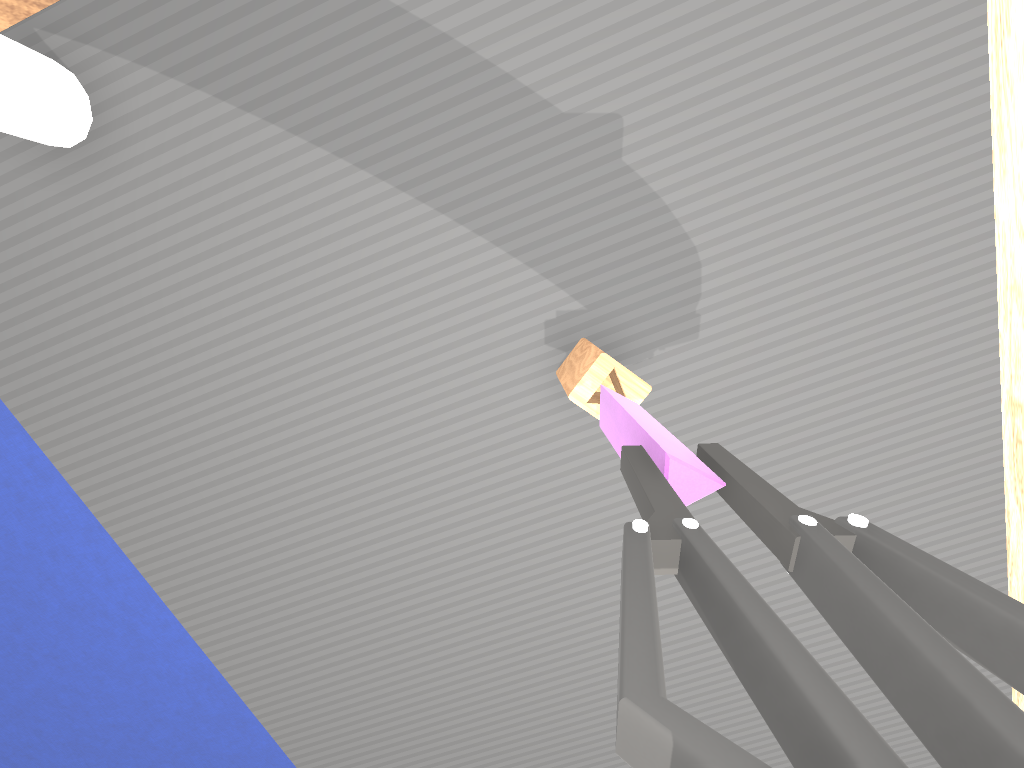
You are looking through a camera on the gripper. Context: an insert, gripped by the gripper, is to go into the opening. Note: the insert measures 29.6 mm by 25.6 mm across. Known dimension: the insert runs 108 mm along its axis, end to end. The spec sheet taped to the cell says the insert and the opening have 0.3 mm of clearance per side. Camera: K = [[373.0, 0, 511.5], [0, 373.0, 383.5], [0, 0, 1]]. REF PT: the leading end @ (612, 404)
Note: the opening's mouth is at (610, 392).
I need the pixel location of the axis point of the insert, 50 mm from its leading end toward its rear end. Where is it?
(637, 432)
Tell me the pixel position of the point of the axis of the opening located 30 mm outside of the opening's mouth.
(622, 406)
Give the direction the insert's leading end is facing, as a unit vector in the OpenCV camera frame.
[-0.01, -0.25, 0.97]
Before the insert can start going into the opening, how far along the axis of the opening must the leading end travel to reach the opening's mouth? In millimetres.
13.9 mm
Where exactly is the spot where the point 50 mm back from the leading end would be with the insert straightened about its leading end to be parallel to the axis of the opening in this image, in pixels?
(637, 433)
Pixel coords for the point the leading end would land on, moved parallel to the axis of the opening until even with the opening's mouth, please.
(606, 398)
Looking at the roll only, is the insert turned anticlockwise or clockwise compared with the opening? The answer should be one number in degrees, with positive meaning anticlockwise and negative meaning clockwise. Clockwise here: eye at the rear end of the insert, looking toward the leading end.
37
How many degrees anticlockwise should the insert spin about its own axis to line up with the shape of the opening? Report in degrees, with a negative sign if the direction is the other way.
-37
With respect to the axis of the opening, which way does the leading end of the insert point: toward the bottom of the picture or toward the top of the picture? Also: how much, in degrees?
Down, 1 degree
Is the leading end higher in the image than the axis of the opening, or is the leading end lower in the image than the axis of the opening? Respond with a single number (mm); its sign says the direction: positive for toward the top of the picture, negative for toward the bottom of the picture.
-3.9
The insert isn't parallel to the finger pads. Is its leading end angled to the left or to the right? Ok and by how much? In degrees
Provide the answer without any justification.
Left, 1 degree
